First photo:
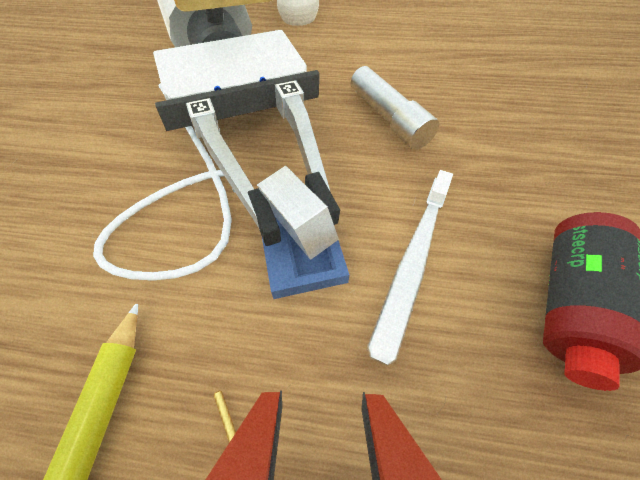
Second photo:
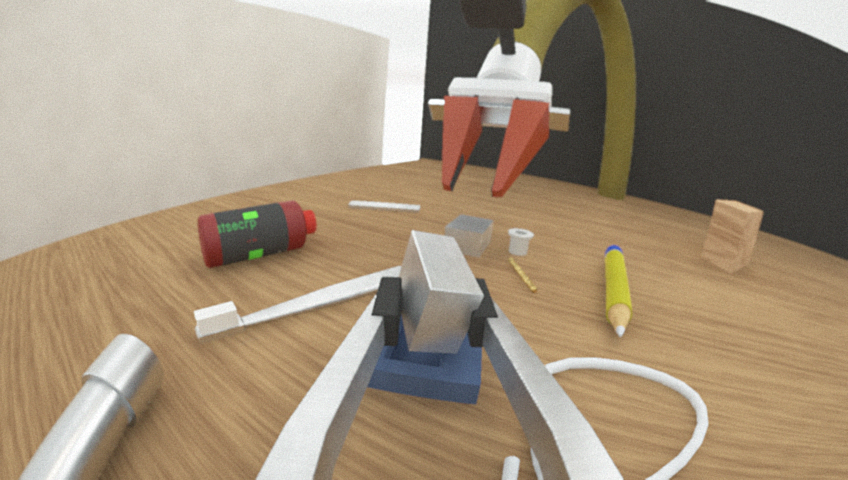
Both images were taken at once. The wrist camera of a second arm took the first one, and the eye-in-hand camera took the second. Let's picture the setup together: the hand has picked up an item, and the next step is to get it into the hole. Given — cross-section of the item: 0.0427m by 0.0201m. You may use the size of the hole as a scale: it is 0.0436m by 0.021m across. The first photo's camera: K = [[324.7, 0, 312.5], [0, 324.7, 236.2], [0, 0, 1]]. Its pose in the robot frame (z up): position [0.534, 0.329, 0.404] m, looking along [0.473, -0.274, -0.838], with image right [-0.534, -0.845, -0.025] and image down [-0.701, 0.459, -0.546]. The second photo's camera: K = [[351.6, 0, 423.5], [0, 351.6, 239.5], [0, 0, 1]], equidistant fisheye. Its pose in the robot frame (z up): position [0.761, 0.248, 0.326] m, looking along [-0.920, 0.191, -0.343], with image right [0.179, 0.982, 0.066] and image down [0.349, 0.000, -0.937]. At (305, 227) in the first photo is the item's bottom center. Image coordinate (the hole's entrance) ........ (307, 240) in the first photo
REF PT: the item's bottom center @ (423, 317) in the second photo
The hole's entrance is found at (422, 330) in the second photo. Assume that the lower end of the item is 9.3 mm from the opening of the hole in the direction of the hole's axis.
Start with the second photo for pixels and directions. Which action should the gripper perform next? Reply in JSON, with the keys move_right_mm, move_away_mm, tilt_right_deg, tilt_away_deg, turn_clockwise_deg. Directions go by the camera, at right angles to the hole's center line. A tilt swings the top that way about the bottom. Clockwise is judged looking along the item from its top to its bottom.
{"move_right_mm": 0.2, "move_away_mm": 3.2, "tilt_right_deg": -12, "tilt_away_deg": 6, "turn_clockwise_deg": 21}
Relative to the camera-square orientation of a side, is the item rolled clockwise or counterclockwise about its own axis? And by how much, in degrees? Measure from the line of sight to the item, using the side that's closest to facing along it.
Counterclockwise, 23°
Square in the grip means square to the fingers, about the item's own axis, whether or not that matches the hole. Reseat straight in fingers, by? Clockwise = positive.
+11°
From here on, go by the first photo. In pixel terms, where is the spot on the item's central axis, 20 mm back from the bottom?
(295, 207)
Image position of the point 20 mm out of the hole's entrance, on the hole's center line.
(306, 221)
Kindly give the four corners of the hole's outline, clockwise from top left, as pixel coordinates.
(284, 216), (315, 210), (332, 266), (297, 274)
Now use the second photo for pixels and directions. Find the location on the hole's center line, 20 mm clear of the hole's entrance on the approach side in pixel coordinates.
(425, 293)
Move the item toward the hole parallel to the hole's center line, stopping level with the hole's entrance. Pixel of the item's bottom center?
(422, 334)
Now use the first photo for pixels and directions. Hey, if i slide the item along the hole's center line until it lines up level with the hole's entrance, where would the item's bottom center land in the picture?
(306, 236)
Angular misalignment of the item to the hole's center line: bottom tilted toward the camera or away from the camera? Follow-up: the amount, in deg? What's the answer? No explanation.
Toward, 2°
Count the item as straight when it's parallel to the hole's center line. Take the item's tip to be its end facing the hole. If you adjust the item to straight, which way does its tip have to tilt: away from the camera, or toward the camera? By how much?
Away from the camera, 2 degrees
